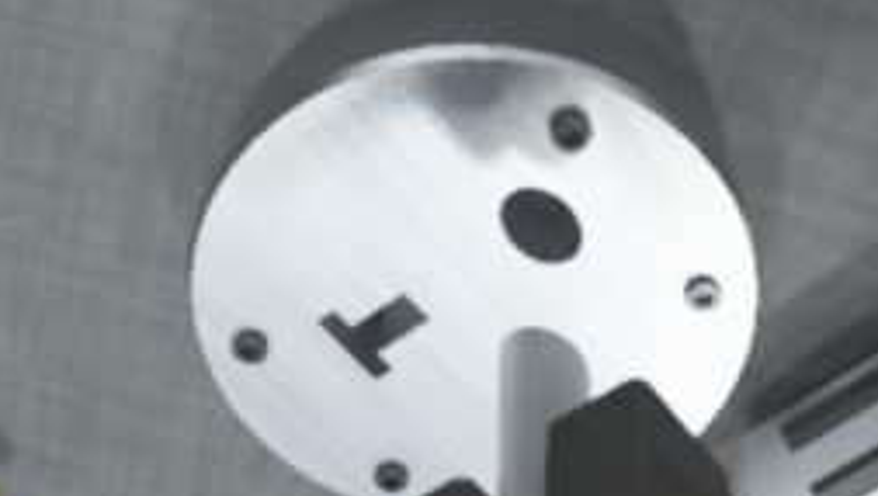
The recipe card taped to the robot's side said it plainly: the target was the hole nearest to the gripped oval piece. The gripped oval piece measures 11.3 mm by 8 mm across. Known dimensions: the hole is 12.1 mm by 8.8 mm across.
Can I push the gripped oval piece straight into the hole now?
Yes. It's lined up and straight, so slide it straight in.

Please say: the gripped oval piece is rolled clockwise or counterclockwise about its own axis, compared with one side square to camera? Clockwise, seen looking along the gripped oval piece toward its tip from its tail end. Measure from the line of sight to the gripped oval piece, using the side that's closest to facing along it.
Counterclockwise

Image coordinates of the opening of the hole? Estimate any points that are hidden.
(541, 226)

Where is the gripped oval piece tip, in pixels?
(545, 364)

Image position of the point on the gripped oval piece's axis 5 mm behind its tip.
(546, 395)

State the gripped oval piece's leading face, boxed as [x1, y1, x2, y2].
[499, 323, 590, 403]

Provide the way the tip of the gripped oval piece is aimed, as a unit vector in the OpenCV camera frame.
[-0.02, -0.61, 0.79]

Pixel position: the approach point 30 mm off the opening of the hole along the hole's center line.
(548, 385)

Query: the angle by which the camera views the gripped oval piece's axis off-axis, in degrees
37 deg

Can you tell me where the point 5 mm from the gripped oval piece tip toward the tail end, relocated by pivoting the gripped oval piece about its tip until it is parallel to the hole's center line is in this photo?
(546, 395)

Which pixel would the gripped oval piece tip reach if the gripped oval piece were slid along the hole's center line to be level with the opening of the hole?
(539, 226)
